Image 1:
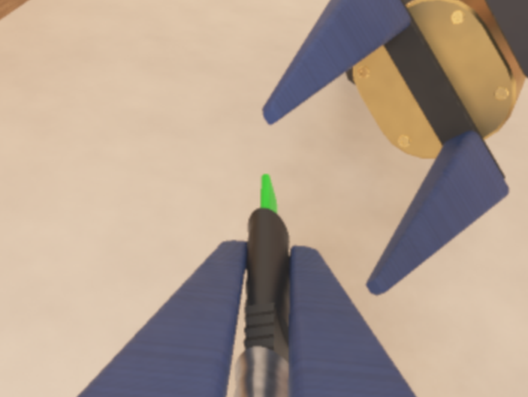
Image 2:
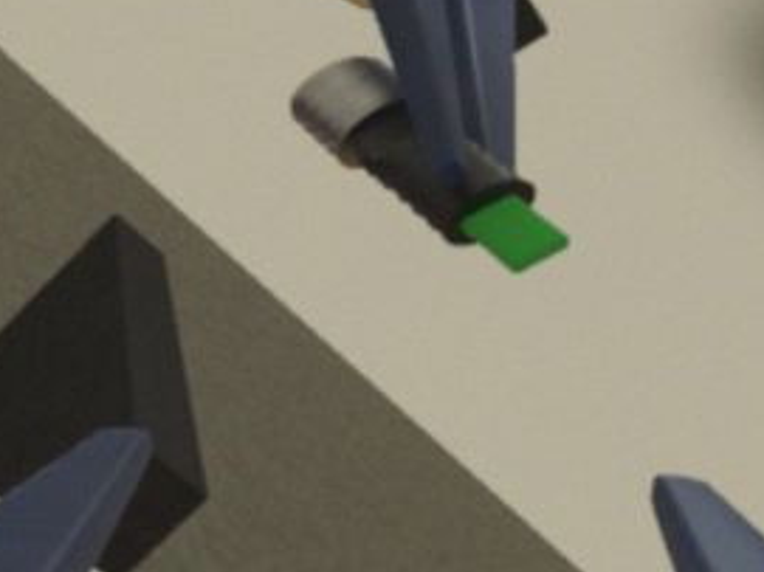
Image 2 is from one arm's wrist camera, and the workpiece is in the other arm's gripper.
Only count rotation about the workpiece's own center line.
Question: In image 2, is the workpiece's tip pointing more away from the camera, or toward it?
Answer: toward
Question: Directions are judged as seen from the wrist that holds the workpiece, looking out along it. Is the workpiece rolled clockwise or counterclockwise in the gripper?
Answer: counterclockwise
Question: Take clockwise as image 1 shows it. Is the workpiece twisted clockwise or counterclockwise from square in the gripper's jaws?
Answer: counterclockwise
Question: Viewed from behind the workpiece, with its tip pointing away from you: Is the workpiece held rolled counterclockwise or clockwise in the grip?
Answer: counterclockwise
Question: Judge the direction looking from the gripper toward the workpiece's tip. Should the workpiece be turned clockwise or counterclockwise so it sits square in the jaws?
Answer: clockwise
